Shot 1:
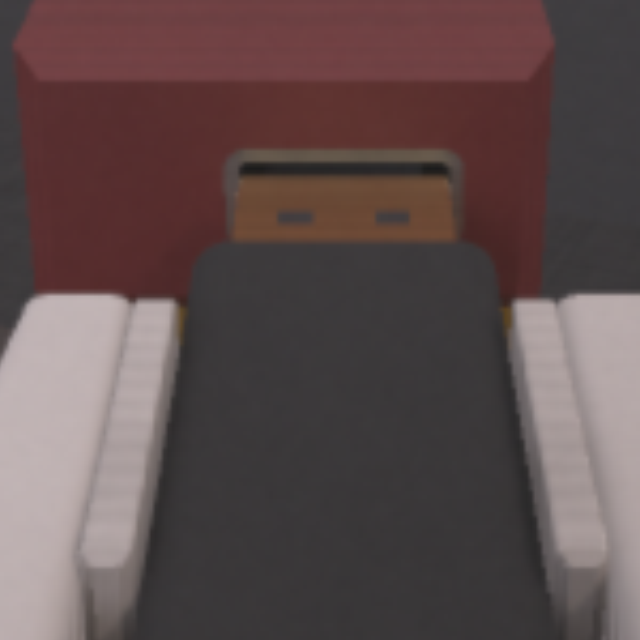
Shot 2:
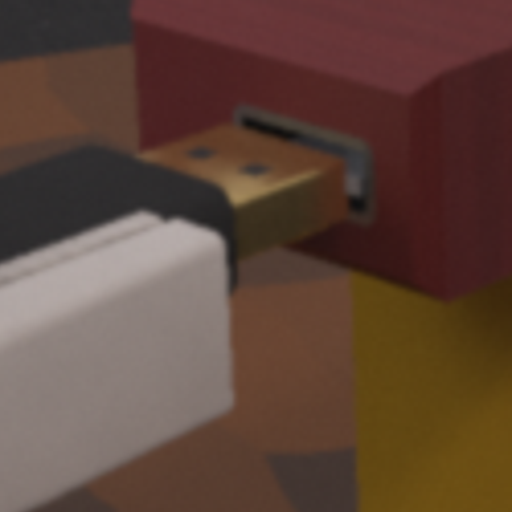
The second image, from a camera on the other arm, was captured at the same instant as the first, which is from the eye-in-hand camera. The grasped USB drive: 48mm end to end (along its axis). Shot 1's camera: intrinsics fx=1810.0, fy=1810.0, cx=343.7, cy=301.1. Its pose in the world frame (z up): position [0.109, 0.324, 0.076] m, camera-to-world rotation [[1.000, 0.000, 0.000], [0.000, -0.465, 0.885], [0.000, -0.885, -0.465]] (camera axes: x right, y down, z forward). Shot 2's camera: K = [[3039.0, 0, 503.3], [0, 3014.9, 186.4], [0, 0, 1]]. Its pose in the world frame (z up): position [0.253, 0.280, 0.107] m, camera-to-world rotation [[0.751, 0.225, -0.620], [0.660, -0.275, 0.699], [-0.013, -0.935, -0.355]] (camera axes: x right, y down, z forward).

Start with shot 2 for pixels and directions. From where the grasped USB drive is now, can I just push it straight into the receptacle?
Yes. It's lined up and straight, so push it straight in.
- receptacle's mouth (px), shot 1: (344, 200)
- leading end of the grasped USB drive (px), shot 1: (343, 211)
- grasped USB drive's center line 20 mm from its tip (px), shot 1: (344, 386)
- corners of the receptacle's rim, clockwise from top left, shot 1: (238, 162), (450, 162), (447, 237), (240, 237)
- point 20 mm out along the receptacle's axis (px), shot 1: (344, 370)
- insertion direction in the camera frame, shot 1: [0.00, -0.46, 0.89]
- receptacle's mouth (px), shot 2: (303, 164)
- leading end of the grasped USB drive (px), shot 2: (287, 169)
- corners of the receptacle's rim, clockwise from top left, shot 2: (240, 114), (365, 151), (367, 215), (243, 176)
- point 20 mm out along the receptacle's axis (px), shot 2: (88, 245)
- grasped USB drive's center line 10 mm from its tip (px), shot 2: (183, 209)
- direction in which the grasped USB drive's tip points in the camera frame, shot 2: [0.66, -0.28, 0.70]
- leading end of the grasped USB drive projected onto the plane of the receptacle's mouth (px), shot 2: (303, 164)
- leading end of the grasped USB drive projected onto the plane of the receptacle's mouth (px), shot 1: (343, 200)

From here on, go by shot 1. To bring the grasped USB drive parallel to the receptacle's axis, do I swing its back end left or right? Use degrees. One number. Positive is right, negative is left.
0
